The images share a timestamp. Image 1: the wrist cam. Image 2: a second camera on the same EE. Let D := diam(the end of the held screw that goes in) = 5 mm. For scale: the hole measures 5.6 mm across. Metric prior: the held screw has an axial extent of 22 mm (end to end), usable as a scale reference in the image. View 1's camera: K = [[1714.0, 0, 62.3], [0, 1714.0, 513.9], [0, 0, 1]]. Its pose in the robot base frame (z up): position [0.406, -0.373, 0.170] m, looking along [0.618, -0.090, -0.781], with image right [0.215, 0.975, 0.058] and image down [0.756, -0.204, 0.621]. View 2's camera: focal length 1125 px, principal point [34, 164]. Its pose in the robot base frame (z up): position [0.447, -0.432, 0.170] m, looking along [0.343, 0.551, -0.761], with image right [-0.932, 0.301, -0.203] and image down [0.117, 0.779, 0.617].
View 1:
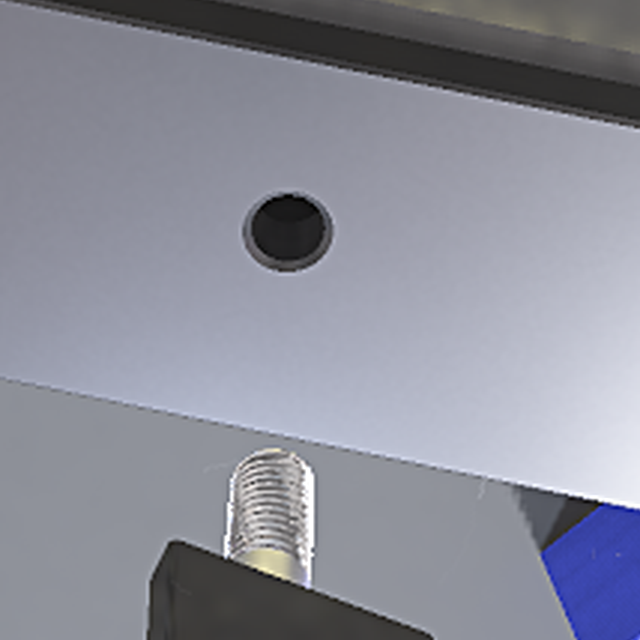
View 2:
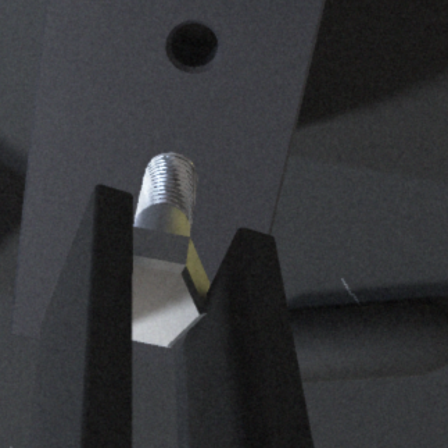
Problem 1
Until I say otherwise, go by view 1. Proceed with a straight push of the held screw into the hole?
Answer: Yes. It's lined up and straight, so guide it straight in.

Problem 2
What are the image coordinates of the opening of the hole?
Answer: [287, 232]

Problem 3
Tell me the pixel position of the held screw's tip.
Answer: [273, 480]

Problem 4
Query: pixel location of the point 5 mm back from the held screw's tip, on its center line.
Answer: [269, 529]

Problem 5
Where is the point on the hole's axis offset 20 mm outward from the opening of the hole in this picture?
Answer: [279, 372]

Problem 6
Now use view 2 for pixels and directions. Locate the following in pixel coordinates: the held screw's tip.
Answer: [171, 174]

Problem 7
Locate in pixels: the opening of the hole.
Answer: [194, 47]

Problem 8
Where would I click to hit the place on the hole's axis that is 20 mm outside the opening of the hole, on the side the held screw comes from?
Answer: [181, 118]

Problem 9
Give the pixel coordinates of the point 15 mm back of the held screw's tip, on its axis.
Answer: [156, 259]

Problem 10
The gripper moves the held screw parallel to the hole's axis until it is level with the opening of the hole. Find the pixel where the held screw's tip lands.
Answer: [194, 47]

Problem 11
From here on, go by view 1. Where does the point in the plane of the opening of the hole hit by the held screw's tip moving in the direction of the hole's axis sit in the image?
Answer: [287, 232]

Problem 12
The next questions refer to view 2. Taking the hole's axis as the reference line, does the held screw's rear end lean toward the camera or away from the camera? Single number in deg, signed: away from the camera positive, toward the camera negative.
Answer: 0
